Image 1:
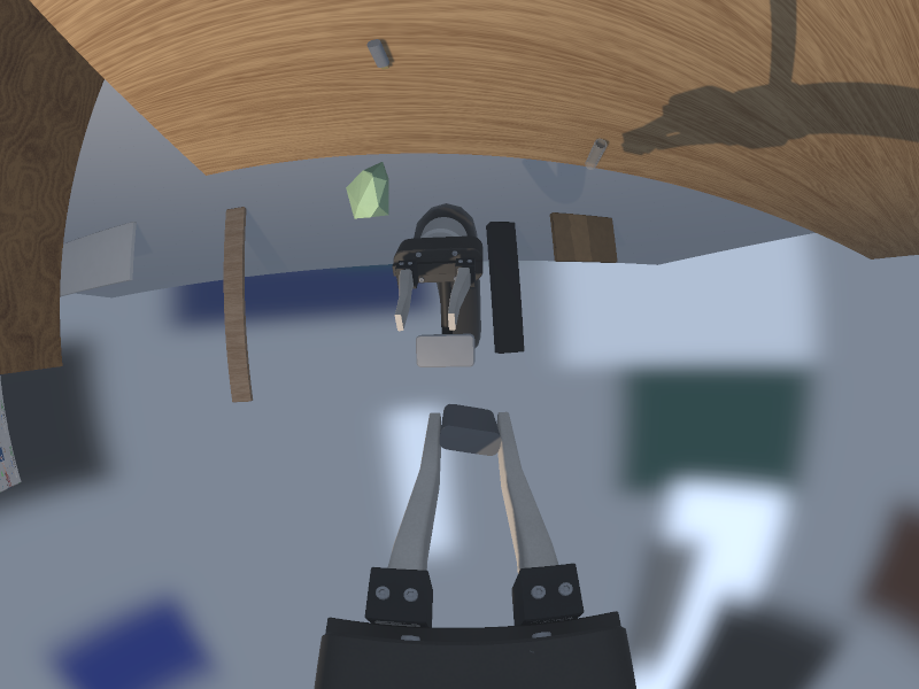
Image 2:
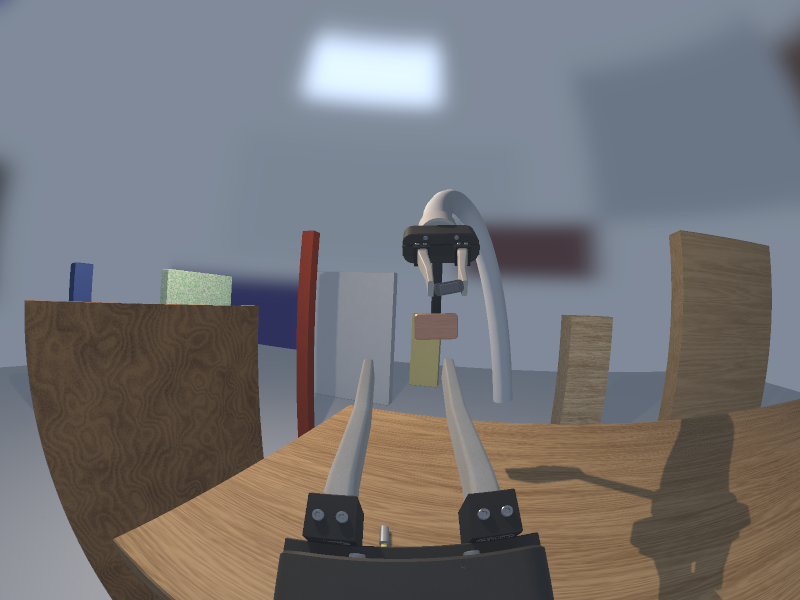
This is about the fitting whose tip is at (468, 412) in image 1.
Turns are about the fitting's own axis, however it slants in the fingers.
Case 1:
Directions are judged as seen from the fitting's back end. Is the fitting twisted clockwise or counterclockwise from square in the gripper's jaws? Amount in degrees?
Clockwise, 10°
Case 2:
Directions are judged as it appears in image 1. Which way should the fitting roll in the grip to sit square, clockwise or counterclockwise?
Counterclockwise
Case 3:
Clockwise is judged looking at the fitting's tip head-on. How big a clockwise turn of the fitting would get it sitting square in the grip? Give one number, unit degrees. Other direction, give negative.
10
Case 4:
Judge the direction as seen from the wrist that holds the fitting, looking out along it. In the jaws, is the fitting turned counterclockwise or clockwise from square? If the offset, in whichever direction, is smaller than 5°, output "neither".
Clockwise
